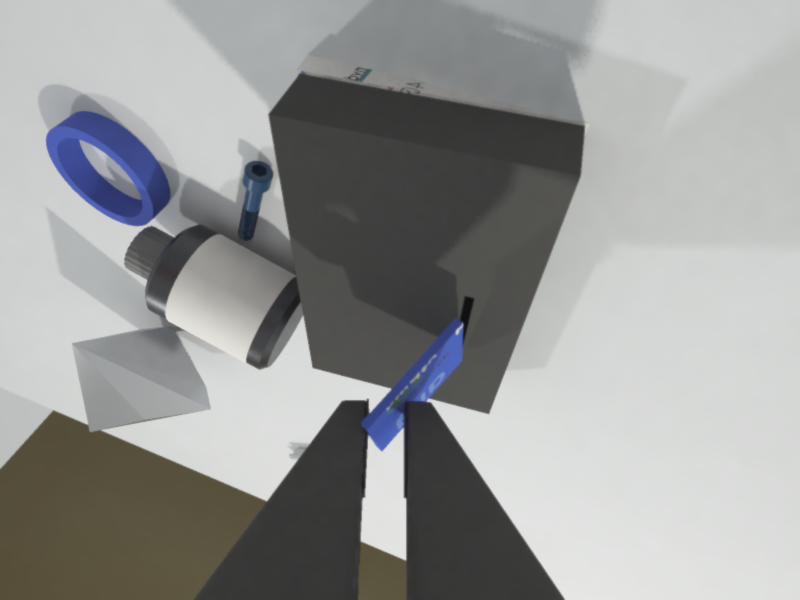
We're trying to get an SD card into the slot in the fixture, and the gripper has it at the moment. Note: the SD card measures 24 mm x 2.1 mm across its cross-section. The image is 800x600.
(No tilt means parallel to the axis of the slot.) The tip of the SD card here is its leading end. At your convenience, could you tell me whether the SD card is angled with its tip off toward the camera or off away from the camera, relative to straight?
Toward
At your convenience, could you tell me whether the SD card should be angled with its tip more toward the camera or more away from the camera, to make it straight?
Away
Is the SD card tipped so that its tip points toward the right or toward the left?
Its tip points toward the right.
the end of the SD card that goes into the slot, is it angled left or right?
right
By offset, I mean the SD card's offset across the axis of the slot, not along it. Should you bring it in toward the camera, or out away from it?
Out away from it
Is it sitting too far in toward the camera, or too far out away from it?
Too far in toward the camera
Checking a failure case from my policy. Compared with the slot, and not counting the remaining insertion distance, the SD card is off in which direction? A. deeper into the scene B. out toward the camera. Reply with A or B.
B
